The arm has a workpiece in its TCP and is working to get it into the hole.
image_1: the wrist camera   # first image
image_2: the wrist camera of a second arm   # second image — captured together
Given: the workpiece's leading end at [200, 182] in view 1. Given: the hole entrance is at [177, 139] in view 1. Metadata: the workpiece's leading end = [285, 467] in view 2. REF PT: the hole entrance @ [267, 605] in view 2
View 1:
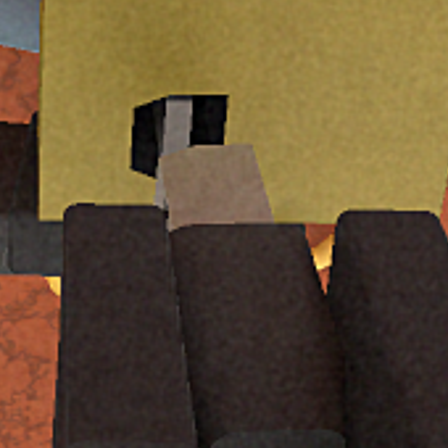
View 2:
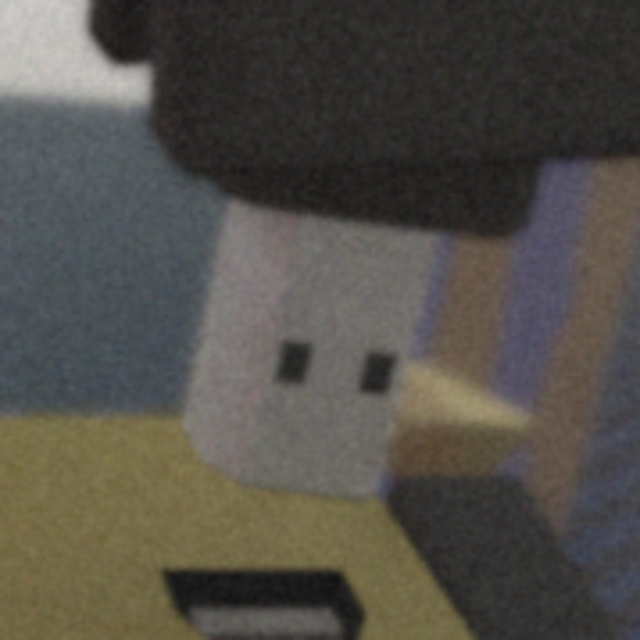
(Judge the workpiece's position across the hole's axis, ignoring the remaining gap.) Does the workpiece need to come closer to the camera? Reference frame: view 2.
Yes.

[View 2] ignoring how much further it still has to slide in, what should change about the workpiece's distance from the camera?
make it closer

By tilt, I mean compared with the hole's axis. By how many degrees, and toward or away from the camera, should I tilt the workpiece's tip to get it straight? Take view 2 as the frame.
5 degrees, away from the camera.

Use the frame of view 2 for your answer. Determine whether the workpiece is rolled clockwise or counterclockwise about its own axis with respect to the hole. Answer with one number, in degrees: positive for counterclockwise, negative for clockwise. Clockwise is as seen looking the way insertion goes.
0

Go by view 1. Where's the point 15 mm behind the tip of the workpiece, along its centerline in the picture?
[231, 313]

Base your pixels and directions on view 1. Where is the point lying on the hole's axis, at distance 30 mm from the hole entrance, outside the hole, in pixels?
[219, 364]

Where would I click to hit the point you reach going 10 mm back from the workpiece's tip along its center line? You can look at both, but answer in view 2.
[336, 246]

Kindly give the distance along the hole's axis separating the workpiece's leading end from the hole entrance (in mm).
6.1 mm

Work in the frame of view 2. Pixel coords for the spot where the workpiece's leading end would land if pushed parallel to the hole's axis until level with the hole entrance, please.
[272, 592]

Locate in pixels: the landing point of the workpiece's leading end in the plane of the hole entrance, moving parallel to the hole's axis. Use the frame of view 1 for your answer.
[192, 144]

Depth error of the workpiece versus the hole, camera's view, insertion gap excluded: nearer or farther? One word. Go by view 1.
farther

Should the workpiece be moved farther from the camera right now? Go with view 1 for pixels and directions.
No

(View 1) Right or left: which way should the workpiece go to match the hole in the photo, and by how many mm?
Left, 1.1 mm
